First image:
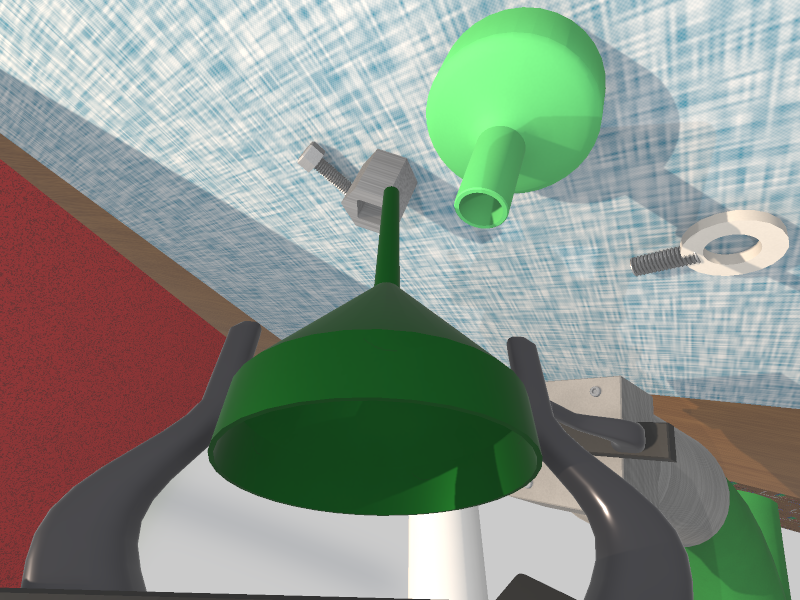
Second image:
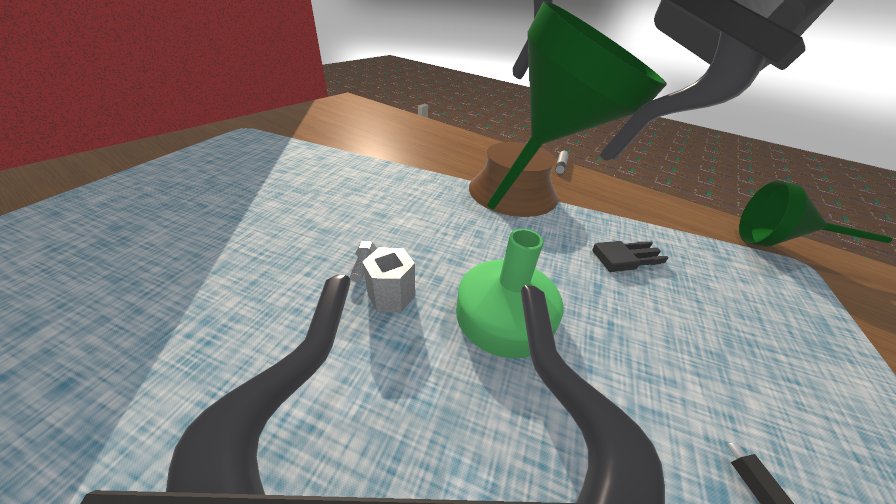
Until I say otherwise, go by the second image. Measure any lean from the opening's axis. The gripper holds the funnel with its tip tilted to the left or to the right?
The tip is tilted to the left.
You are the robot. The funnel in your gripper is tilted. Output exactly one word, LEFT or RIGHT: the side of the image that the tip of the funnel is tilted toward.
LEFT
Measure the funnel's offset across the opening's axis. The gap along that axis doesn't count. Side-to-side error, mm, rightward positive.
-21.5 mm
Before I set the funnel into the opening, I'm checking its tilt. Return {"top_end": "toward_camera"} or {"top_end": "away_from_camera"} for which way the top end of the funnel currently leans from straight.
{"top_end": "toward_camera"}
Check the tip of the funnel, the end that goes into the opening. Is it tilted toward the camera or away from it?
Away from it
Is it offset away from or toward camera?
Away
